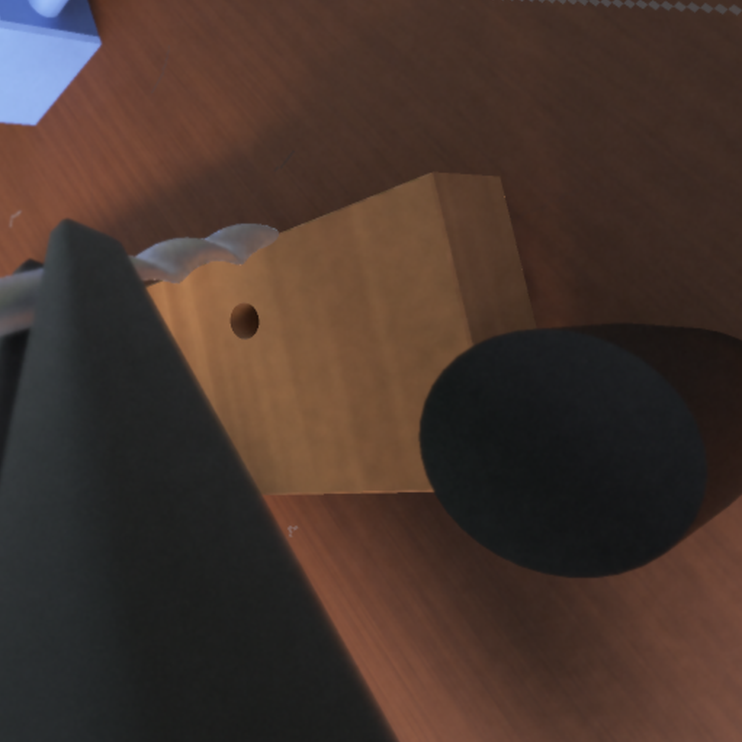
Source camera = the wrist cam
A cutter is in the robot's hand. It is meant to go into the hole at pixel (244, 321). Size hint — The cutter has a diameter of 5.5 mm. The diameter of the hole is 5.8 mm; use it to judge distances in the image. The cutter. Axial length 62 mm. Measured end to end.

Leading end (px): (262, 238)
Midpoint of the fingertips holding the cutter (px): (64, 253)
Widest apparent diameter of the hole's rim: 37 px
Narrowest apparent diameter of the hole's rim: 29 px
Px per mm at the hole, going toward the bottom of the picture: 6.3
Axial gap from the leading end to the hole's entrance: 8.0 mm
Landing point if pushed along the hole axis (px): (299, 238)
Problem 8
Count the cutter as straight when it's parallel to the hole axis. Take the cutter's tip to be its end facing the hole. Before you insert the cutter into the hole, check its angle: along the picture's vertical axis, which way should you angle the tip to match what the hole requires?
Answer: Down
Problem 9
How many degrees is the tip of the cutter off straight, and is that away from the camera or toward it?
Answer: 8°, away from the camera
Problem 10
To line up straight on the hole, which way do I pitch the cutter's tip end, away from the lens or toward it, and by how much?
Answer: Toward the lens, 8°
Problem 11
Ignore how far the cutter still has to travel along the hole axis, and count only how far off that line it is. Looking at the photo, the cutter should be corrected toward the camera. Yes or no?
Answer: No
